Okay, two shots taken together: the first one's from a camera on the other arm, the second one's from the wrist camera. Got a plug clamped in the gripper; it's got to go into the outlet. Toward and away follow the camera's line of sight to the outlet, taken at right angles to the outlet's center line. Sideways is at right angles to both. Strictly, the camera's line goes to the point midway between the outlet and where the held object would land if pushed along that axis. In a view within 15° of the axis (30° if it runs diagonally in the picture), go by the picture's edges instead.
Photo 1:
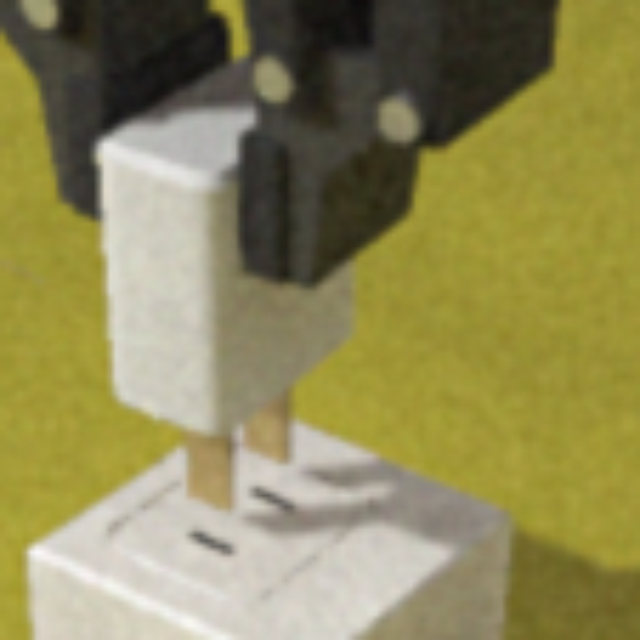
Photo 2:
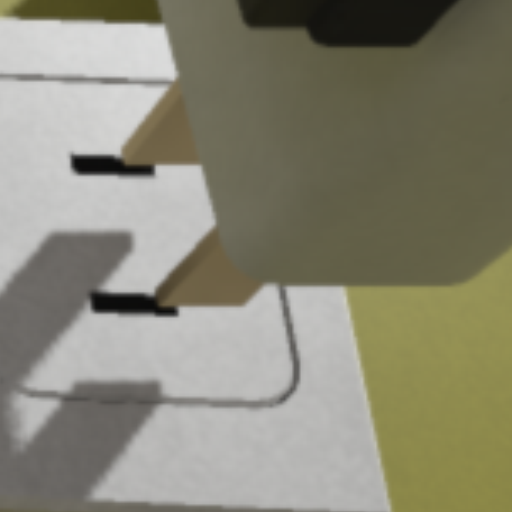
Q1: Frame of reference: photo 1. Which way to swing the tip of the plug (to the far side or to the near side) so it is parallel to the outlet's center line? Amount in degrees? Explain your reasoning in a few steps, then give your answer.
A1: If it were straight, the plug would be seen about 57° from end-on
It's seen about 55° from end-on
Its rear end leans 57 - 55 = 2° to the near side, so its tip points to the far side
Answer: 2° to the near side
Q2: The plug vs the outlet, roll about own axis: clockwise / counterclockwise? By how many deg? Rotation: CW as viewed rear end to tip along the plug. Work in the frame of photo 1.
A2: 3° counterclockwise
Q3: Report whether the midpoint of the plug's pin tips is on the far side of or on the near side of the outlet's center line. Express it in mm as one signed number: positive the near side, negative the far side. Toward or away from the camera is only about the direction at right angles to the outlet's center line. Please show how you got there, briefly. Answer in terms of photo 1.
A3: Photo 1: tip at (240, 480), outlet at (243, 520)
Photo 2: tip at (177, 228), outlet at (123, 233)
Let g be the gap along the axis, d the offset away from photo 1's camera, and s the offset to the right in photo 1
s ≈ -0.4 mm
In photo 1 it looks 5.1 mm out along the axis: 0.82 g + 0.57 d = 5.1
In photo 2 it looks 2.8 mm across the axis (right is positive): 0.98 d - 0.21 s = 2.8
Solving: g = 4.3 mm, d = 2.8 mm
Answer: -2.8
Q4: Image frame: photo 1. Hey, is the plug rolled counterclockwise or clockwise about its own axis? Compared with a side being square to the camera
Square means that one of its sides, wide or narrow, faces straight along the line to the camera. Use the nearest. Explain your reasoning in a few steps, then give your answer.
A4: Across its tip, its midline runs from (219, 472) to (261, 488)
Square to the camera, that would run from (215, 480) to (265, 480)
So it's rolled about 35° clockwise
Answer: clockwise
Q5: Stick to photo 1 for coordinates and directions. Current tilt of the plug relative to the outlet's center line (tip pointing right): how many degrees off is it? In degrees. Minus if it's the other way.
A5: +1
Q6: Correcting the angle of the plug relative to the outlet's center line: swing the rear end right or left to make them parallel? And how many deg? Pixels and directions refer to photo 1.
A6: 1° right
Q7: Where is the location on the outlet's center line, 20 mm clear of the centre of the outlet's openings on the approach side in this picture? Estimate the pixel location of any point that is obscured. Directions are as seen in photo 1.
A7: (244, 384)
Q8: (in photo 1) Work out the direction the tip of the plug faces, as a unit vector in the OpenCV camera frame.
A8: [-0.07, 0.74, 0.67]
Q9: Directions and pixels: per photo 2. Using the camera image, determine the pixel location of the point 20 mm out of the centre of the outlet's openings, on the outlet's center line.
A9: (256, 85)
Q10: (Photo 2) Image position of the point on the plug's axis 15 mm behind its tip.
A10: (284, 111)
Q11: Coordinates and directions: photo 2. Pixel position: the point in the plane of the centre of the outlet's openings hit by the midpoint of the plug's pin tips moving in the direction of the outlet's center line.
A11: (151, 256)
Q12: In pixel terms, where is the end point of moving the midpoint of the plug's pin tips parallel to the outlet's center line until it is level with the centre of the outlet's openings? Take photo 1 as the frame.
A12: (240, 508)
